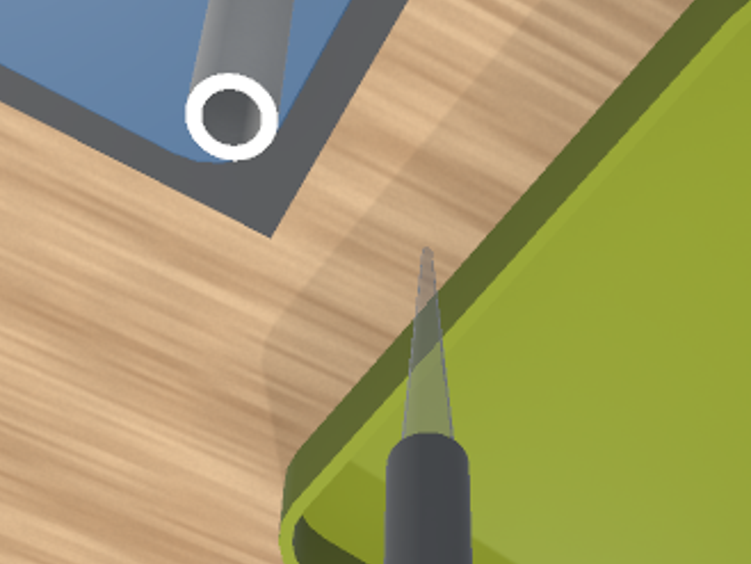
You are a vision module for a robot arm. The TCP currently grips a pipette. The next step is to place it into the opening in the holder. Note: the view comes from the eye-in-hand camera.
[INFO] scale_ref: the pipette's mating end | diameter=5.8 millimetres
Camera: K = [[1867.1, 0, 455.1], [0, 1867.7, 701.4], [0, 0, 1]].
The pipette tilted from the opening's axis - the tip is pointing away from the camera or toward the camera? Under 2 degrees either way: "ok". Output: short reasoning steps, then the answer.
If it were straight, the pipette would be seen about 29° from end-on
It's seen about 29° from end-on
Its tail end leans 29 - 29 = 0°
=> ok
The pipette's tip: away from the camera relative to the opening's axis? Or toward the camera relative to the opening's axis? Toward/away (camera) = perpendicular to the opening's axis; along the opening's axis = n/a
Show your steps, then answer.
Tip at (427, 251), opening at (231, 117)
Gap along the axis ≈ 4.0 mm
Pushed straight in, it lands at (427, 234)
Its miss has a component of 95.0 px away from the camera
Scale that way ≈ 7.88 px/mm
Offset = 95.0 / 7.88 = 12.1 mm
=> Away
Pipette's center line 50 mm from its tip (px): (428, 507)
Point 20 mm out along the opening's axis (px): (216, 202)
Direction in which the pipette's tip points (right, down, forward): [-0.01, -0.68, 0.73]
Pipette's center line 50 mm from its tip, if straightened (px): (426, 506)
